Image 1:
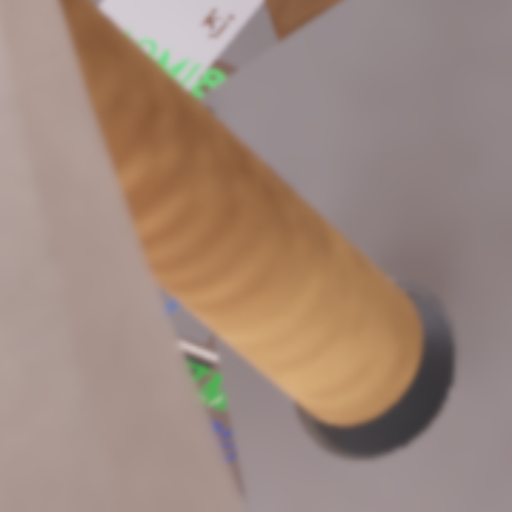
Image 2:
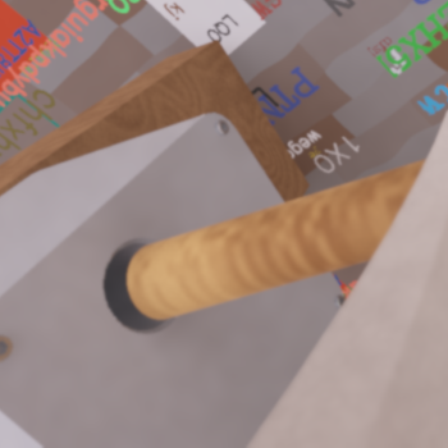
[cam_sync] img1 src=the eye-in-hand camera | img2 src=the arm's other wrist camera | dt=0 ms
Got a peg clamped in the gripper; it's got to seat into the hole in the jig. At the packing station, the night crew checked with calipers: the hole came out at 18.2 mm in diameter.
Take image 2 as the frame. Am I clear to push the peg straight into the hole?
Yes. It's lined up and straight, so push it straight in.
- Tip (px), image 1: (355, 349)
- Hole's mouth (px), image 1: (372, 365)
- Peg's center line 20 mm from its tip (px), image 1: (241, 248)
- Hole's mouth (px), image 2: (147, 284)
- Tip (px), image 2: (160, 280)
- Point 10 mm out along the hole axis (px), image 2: (188, 272)
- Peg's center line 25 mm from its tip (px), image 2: (266, 248)
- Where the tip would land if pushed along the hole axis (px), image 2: (147, 284)
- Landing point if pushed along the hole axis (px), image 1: (372, 365)
